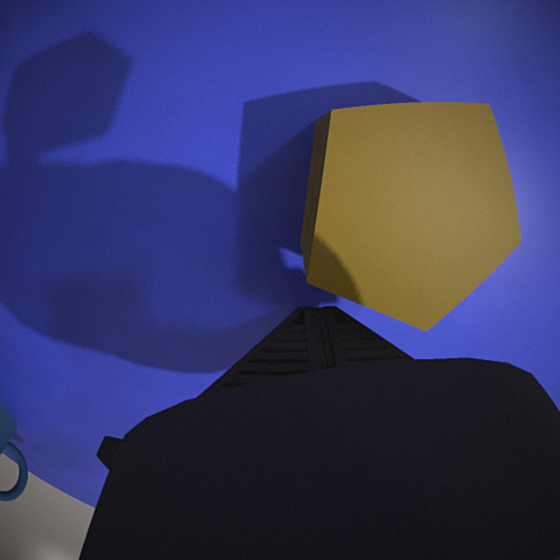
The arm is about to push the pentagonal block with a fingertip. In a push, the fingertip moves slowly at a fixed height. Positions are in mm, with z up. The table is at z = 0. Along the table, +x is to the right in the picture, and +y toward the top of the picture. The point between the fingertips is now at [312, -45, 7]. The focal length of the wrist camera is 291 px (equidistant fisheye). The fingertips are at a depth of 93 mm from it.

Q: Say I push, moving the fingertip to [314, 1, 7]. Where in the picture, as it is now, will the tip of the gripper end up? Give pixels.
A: [331, 177]

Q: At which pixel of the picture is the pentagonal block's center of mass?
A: [407, 205]

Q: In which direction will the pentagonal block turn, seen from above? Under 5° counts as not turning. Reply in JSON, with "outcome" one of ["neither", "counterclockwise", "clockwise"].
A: {"outcome": "clockwise"}
